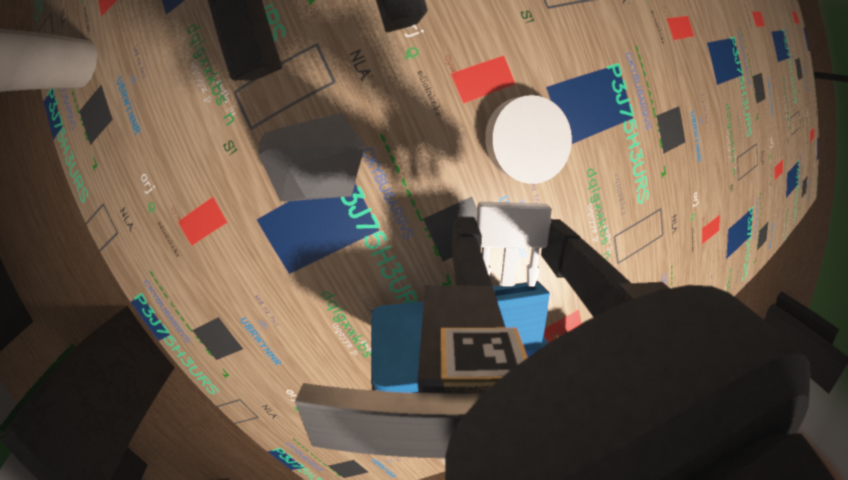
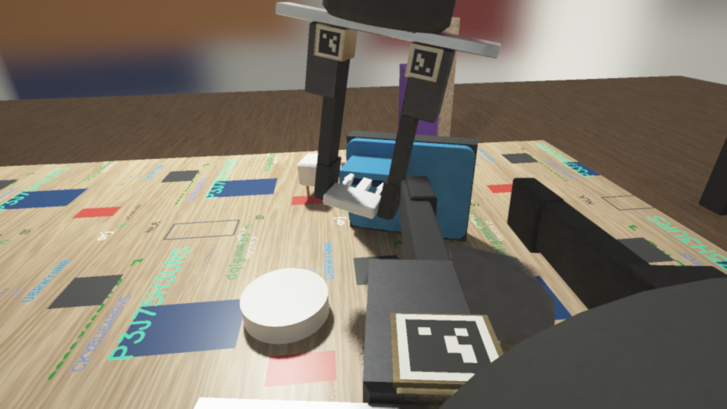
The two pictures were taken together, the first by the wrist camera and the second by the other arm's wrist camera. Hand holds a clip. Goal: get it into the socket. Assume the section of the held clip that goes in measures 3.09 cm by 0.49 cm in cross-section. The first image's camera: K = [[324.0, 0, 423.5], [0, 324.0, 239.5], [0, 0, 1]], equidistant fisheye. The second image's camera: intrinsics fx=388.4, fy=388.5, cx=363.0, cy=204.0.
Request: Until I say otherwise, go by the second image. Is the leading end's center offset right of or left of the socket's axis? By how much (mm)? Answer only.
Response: 3.6 mm right
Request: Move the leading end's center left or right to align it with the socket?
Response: Left
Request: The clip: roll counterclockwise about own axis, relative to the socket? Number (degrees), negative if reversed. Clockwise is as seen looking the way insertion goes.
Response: -10
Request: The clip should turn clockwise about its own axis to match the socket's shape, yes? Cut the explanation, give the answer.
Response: No
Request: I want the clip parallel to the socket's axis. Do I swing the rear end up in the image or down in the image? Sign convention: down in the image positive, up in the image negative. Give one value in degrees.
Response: 0
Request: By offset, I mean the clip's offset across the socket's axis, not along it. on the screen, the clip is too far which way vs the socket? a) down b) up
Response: b
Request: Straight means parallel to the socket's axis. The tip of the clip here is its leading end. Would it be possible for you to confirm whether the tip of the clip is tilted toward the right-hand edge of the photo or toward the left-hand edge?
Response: It is tilted toward the right-hand edge.
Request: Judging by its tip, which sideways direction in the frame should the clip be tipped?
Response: Left
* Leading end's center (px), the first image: (507, 283)
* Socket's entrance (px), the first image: (509, 291)
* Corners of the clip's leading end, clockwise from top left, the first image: (479, 281), (532, 281), (534, 286), (480, 286)
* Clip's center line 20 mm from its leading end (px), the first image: (511, 246)
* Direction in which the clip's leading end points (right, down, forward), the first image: [0.00, 0.94, 0.34]
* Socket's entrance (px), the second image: (365, 182)
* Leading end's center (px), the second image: (367, 181)
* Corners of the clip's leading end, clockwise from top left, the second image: (350, 173), (386, 183), (385, 189), (349, 179)
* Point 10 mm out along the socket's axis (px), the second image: (361, 188)
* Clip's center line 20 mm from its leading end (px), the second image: (358, 193)
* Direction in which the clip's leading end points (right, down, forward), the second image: [0.31, -0.44, 0.84]
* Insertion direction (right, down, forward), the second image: [0.27, -0.45, 0.85]
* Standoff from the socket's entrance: 7.0 mm
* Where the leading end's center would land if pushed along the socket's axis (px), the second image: (370, 177)
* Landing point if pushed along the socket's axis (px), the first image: (506, 296)
